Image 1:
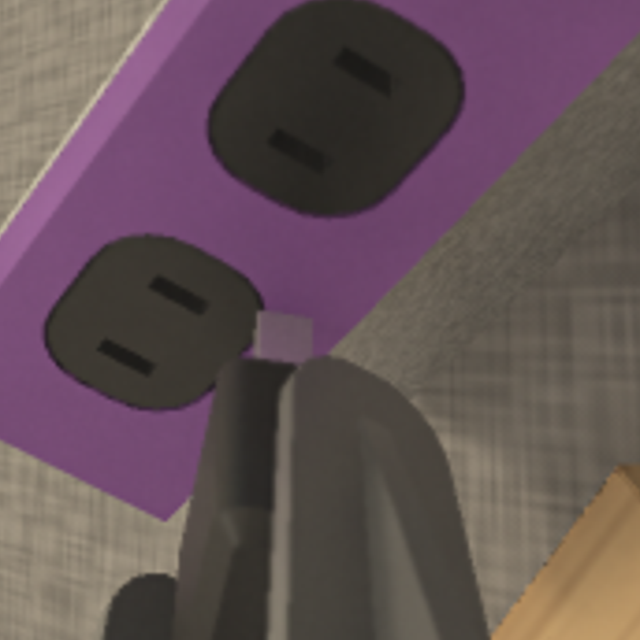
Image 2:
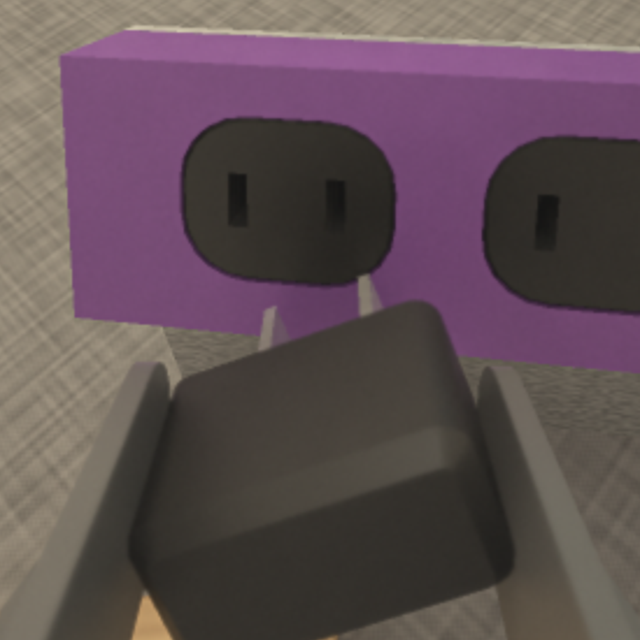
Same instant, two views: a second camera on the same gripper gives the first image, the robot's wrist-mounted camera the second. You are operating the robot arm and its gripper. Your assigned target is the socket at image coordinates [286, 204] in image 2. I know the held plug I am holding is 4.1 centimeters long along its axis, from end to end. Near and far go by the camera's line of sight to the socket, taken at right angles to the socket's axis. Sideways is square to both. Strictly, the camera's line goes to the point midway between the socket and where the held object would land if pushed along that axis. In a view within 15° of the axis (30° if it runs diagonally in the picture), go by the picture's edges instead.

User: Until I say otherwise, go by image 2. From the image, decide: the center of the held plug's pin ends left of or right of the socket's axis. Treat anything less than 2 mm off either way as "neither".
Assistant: Right
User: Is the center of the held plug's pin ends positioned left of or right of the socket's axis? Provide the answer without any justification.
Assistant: Right
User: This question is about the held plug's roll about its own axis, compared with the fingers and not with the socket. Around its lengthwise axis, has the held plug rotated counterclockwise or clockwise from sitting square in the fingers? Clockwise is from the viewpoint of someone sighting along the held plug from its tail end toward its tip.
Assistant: Counterclockwise
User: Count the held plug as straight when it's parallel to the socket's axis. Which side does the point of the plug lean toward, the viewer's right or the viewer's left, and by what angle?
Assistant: The viewer's left, 9°
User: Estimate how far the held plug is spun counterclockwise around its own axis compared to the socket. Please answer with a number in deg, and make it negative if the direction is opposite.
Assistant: 22
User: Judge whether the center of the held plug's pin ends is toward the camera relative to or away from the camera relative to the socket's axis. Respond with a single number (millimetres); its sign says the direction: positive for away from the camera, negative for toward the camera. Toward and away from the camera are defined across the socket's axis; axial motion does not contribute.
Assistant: 10.8
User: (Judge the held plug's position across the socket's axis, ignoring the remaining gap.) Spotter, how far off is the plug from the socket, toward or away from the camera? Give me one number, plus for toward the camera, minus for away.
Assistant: -10.8 mm
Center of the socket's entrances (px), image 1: [152, 327]
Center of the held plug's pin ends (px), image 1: [273, 360]
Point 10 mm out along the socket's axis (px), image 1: [137, 390]
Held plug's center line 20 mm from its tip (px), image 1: [274, 484]
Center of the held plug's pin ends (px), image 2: [325, 311]
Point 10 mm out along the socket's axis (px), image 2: [267, 235]
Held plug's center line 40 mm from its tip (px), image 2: [321, 562]
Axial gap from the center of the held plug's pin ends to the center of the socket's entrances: 1.3 mm
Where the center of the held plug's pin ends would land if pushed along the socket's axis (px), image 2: [327, 306]
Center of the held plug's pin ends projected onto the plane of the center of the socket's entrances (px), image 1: [274, 352]
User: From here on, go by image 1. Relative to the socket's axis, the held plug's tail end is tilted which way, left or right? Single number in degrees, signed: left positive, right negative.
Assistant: -4
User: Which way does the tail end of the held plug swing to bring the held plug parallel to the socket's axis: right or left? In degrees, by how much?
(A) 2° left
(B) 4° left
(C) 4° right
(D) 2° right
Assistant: B
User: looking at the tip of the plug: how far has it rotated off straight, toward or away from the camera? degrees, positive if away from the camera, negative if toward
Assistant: +8°
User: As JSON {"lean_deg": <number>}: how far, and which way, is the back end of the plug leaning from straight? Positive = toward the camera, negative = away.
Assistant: {"lean_deg": 8}
